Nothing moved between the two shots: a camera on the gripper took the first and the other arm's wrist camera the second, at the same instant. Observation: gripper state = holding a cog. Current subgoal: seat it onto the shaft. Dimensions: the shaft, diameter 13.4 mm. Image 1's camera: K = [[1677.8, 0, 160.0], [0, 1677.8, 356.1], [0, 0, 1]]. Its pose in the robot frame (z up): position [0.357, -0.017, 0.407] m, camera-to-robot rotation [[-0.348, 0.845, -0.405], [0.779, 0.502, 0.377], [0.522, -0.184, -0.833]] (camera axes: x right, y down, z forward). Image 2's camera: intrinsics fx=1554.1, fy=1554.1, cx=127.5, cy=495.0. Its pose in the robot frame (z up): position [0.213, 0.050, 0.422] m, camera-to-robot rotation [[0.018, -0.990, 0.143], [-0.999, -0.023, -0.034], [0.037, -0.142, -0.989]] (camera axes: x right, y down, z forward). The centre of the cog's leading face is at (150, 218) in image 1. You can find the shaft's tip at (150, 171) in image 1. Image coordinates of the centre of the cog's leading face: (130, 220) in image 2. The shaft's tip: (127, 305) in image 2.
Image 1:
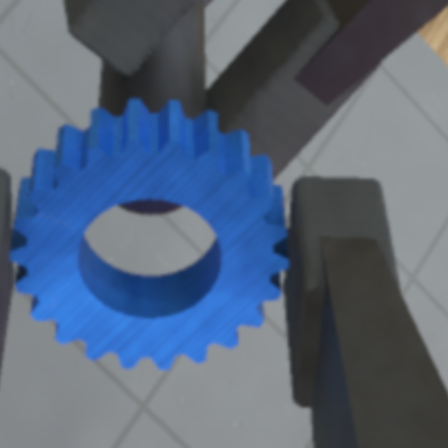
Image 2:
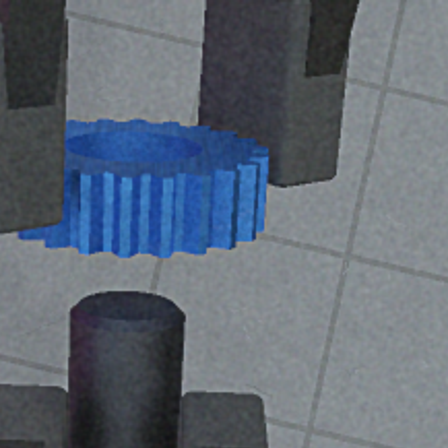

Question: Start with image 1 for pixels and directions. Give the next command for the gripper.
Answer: It's lined up and straight, so push it straight on.
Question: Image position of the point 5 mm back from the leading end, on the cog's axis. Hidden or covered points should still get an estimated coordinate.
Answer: (149, 243)
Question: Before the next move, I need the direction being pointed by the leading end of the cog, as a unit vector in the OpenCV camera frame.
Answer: [0.00, -0.61, 0.79]
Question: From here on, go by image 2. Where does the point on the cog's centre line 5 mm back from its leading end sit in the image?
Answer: (132, 176)
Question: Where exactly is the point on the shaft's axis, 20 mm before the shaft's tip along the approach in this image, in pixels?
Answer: (134, 130)
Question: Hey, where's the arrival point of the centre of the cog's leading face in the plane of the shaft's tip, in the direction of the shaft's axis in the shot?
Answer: (127, 305)
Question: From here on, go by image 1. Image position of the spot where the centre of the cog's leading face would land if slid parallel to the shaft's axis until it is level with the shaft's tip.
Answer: (151, 170)
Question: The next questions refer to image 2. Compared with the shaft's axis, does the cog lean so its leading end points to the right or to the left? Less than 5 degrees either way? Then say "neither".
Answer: neither
